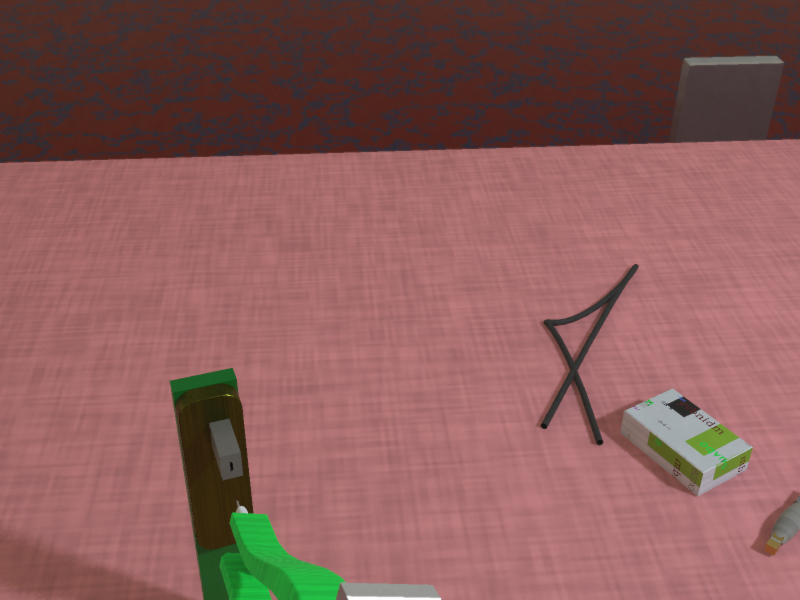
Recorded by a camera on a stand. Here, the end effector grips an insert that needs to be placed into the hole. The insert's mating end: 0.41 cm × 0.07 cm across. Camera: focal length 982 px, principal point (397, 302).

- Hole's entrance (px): (231, 466)
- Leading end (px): (237, 504)
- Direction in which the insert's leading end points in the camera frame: [-0.34, -0.53, 0.78]
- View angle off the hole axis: 43°
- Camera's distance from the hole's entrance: 34.9 cm
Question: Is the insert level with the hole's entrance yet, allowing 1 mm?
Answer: No
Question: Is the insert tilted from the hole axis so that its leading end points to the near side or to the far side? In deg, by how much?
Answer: Unclear from this view: somewhere between 16° to the near side and 13° to the far side. I'd look again from closer, or from another side.
